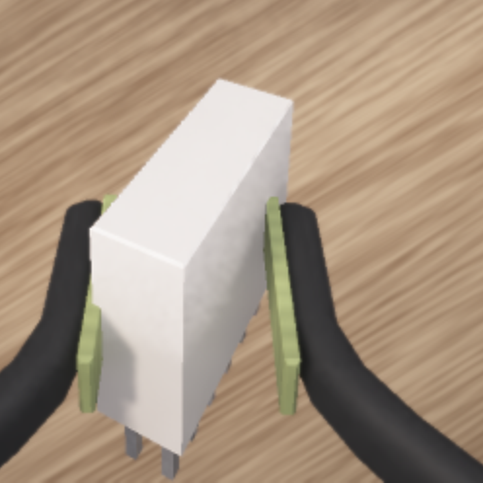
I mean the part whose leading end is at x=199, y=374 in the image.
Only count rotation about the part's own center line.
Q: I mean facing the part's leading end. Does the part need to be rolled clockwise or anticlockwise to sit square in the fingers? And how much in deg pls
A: Clockwise, 26.7°
